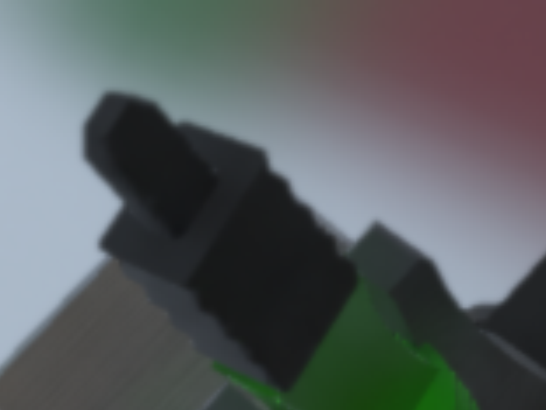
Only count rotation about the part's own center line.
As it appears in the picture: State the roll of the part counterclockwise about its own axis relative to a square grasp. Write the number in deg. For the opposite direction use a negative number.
11

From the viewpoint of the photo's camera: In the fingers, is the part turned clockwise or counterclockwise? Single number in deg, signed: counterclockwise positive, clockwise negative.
11

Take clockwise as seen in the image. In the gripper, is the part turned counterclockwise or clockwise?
Counterclockwise

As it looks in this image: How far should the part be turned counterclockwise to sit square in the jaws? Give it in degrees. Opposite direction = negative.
-11
